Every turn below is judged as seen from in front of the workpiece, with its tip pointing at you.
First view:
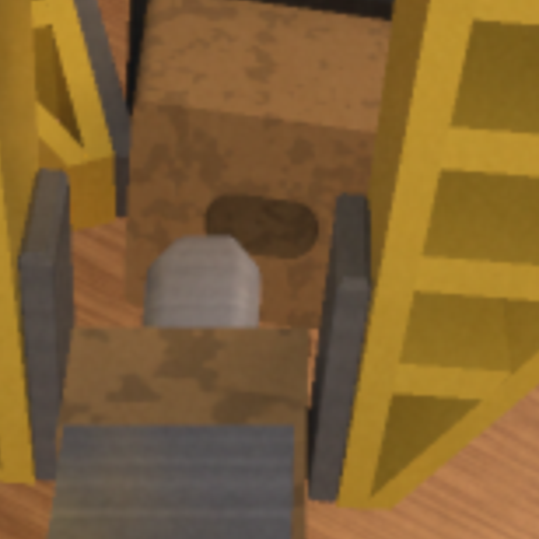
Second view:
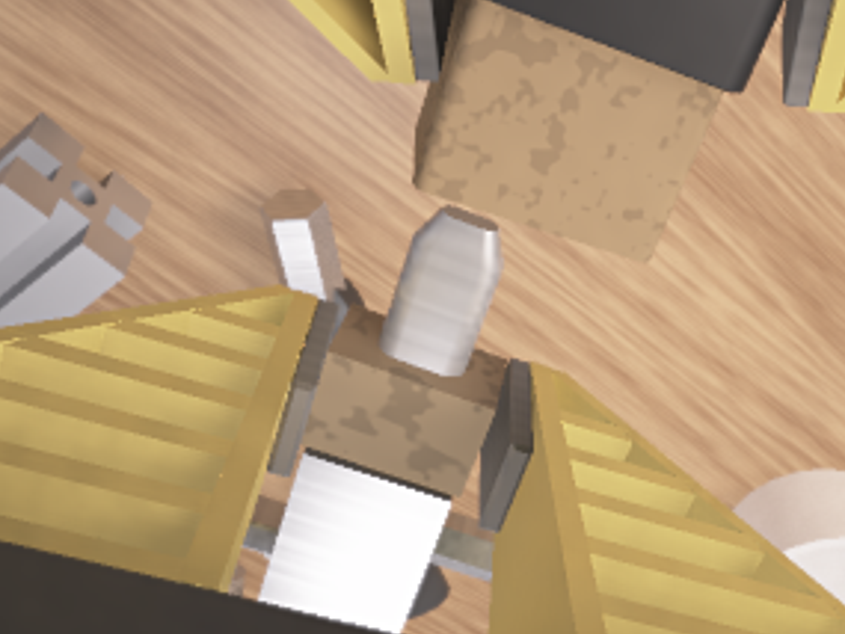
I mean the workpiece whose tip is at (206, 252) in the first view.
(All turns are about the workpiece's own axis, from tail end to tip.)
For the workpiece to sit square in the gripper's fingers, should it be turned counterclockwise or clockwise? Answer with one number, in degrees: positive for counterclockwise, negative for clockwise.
+6
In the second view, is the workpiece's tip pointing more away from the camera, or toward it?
toward
